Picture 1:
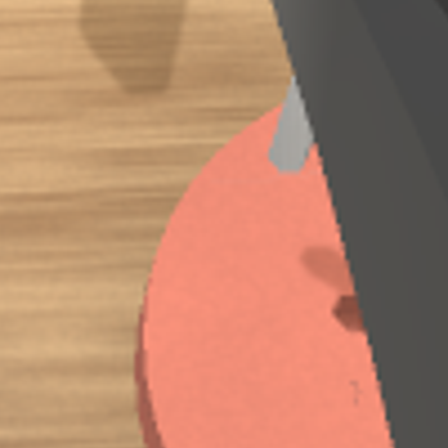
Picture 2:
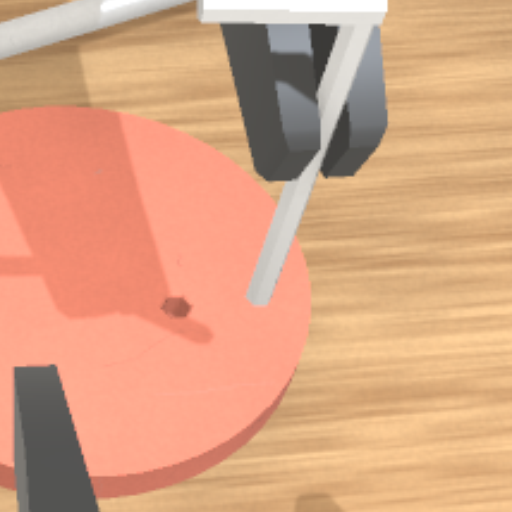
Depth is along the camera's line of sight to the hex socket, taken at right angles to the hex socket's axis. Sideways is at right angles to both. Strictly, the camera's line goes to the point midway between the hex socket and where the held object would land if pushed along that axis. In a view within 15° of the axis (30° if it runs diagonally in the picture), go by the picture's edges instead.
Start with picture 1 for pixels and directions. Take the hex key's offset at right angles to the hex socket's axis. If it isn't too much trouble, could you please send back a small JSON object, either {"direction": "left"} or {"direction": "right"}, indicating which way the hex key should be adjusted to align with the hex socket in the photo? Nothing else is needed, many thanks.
{"direction": "right"}
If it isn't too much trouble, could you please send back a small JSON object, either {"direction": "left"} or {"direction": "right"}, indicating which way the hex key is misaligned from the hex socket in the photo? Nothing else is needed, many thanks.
{"direction": "left"}
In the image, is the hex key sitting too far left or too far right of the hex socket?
Left
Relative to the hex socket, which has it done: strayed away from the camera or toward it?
away
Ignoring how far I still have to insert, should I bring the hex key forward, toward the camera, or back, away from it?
I should bring it forward.
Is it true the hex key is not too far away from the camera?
No
